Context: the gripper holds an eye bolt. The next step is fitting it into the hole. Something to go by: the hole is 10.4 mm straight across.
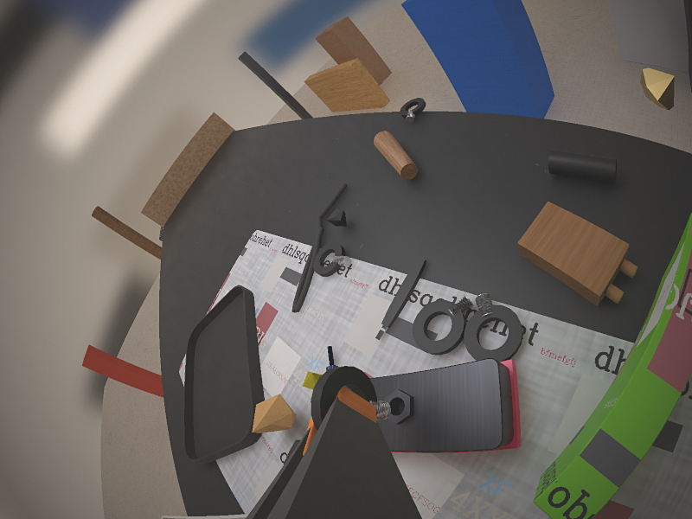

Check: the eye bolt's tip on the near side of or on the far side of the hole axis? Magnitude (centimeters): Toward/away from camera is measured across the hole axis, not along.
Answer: 0.3 cm to the near side
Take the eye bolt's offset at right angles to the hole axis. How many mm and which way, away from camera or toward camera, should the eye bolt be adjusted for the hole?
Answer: 3 mm away from the camera.
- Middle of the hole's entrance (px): [396, 406]
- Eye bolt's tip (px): [383, 410]
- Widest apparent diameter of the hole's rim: 19 px
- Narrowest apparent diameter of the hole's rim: 16 px
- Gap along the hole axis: 1.5 cm
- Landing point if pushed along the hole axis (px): [399, 412]
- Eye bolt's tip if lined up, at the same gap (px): [380, 403]
